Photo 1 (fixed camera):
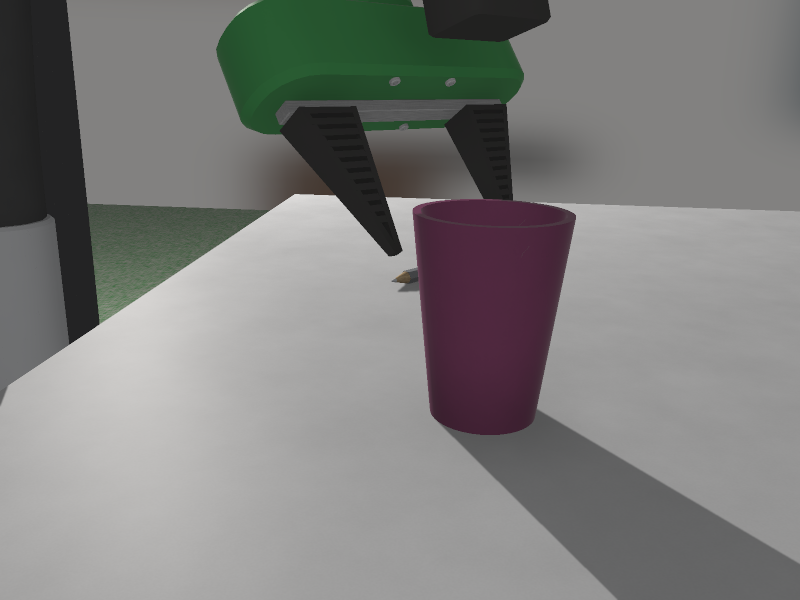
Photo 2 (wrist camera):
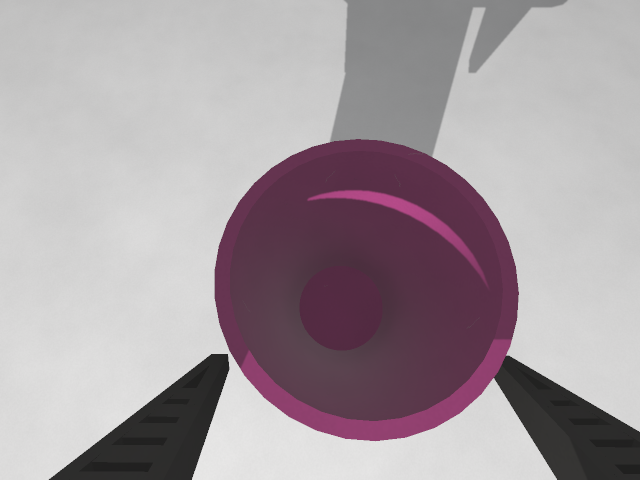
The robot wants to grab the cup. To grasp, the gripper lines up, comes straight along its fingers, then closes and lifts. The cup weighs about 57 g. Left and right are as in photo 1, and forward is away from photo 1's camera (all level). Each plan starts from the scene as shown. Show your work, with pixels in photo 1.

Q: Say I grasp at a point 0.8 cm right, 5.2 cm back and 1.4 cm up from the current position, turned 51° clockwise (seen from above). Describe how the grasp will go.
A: Open fingertips: (400, 231) and (581, 241)
Their height above the table: 8.9 cm
Way in: clear.
The fingers overlap it by 0.5 cm from their tips.
They meet a corner or a slope.
That's too steep for friction to hold.
Answer: It slips out as the fingers close.

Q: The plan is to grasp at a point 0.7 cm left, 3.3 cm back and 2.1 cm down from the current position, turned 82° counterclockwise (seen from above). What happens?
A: Open fingertips: (398, 289) and (496, 331)
Their height above the table: 5.4 cm
Way in: clear.
The fingers overlap it by 1.1 cm from their tips.
They meet a corner or a slope.
That's too steep for friction to hold.
Answer: It slips out as the fingers close.
